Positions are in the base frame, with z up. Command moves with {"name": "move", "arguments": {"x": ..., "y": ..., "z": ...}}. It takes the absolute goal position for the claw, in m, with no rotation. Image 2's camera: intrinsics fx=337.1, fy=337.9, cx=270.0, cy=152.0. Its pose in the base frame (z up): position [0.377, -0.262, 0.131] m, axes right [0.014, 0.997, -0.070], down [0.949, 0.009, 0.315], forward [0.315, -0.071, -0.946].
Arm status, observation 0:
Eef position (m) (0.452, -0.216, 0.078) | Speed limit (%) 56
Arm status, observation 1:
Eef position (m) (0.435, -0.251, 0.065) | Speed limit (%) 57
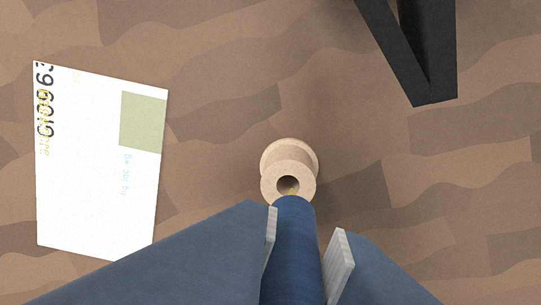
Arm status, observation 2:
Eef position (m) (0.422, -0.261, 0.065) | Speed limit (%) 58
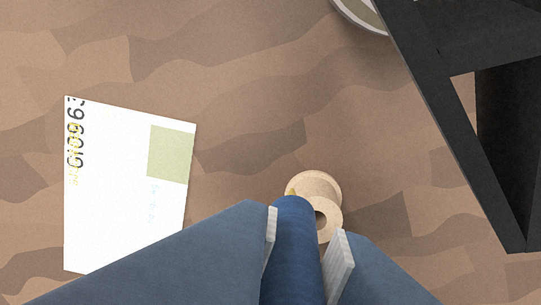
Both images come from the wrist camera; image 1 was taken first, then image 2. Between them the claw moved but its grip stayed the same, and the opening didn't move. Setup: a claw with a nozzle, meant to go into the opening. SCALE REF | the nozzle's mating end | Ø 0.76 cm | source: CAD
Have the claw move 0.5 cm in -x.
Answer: {"name": "move", "arguments": {"x": 0.417, "y": -0.261, "z": 0.065}}

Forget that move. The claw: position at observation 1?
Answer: (0.435, -0.251, 0.065)
